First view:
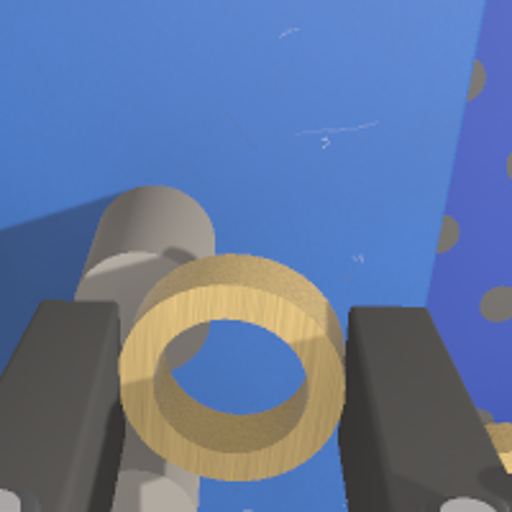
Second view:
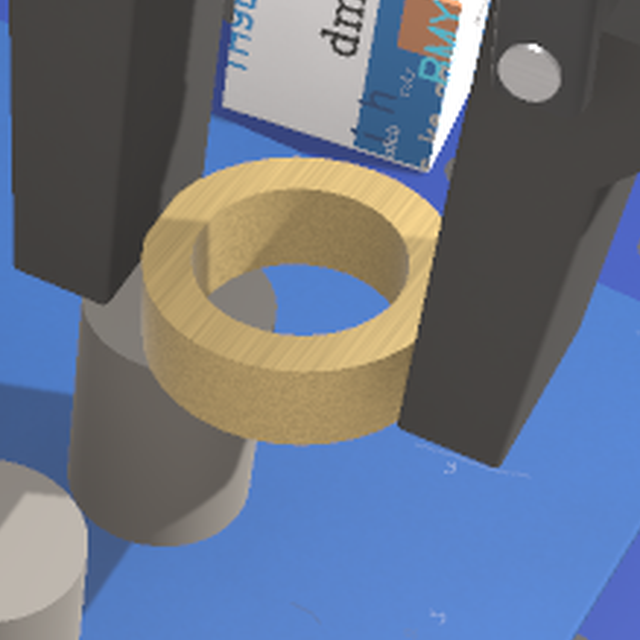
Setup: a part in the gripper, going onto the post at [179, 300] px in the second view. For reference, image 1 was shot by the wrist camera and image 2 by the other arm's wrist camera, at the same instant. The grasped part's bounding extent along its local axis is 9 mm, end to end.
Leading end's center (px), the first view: [237, 352]
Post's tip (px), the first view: [141, 316]
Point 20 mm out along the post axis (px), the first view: [125, 398]
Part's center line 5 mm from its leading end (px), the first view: [233, 372]
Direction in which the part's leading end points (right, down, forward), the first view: [0.10, -0.53, 0.84]
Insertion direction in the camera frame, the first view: [0.01, -0.54, 0.84]
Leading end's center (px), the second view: [296, 336]
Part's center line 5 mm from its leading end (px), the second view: [298, 294]
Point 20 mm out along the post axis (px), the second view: [199, 136]
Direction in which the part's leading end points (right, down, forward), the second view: [0.03, 0.69, 0.72]
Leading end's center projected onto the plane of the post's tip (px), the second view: [291, 370]
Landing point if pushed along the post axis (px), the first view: [237, 336]
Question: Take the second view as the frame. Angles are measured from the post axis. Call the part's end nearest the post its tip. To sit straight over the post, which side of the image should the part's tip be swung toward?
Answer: Left
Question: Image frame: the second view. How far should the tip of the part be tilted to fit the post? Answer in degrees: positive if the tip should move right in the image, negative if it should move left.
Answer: -5°
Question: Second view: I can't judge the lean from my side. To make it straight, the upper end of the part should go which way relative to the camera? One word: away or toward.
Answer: toward
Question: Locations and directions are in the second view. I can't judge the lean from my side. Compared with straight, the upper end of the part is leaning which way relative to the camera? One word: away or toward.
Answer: away
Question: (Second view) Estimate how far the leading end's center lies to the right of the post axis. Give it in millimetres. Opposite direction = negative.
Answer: 10.8
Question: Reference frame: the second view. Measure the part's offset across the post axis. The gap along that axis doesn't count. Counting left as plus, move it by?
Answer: 10.8 mm
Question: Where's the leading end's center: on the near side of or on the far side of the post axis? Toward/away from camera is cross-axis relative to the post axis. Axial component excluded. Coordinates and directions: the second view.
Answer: Near side
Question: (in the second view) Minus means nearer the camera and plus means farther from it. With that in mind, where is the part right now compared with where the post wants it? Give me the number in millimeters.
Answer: -6.7 mm
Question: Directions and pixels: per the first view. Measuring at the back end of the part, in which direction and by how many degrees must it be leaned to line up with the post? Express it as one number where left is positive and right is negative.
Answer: -5°
